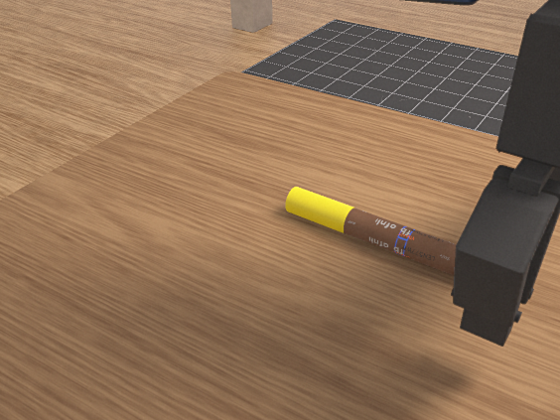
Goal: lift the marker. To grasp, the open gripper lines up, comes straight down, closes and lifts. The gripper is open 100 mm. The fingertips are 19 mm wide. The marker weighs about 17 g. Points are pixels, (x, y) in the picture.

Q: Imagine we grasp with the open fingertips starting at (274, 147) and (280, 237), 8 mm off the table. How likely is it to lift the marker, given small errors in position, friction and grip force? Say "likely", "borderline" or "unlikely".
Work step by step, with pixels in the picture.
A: Way in: clear.
The fingers overlap it by 8 mm from their tips.
They only catch its edge, so the first finger pushes it aside.
Answer: unlikely
